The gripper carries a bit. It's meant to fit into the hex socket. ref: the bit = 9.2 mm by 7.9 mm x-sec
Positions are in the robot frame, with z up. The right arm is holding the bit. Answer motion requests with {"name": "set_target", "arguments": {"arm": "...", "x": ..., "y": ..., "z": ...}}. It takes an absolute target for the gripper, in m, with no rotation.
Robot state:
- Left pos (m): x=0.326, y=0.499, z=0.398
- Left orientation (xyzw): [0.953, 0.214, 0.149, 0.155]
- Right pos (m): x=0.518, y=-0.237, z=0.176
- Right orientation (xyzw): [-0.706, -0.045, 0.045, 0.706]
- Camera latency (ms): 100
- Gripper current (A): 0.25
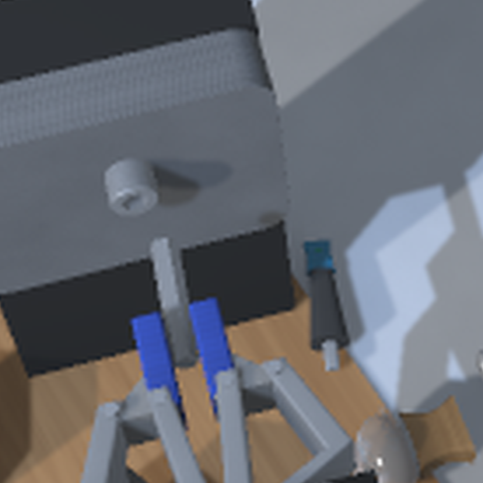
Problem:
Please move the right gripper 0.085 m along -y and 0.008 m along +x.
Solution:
{"name": "set_target", "arguments": {"arm": "right", "x": 0.526, "y": -0.322, "z": 0.176}}
